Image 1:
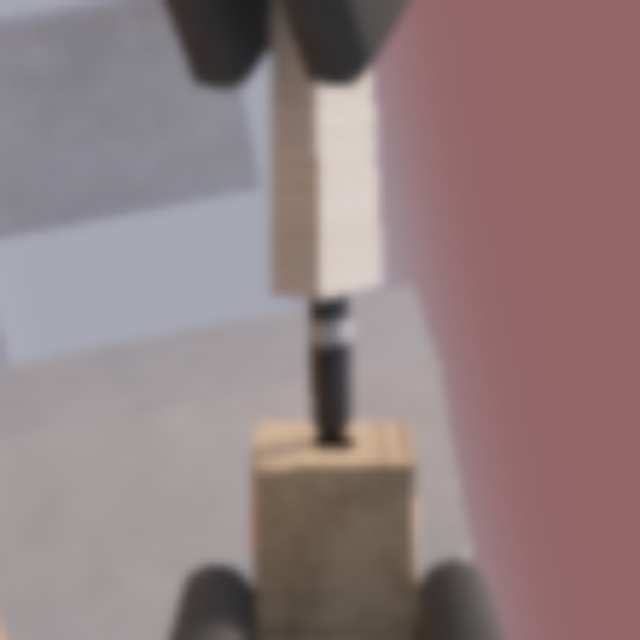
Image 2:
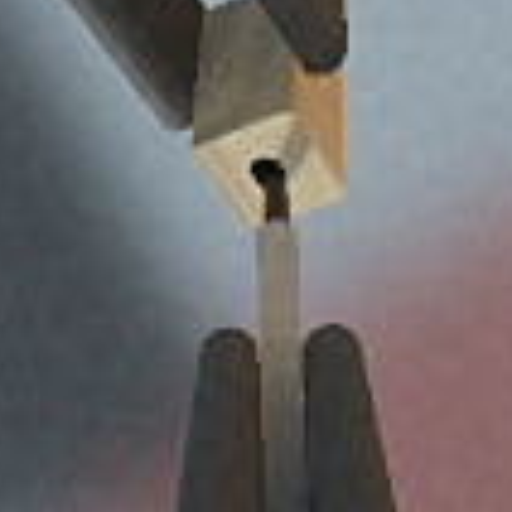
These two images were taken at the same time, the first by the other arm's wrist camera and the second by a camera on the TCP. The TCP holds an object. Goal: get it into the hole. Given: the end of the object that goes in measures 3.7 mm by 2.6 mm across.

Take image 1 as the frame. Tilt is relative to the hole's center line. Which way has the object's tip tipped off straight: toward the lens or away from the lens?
Toward the lens, by 3.6°.
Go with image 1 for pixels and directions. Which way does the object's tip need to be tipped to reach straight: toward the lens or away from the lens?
Away from the lens, by 3.6°.
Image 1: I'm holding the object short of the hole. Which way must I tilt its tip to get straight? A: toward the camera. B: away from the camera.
B
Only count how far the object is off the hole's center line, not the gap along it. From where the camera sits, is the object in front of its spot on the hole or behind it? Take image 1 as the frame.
behind
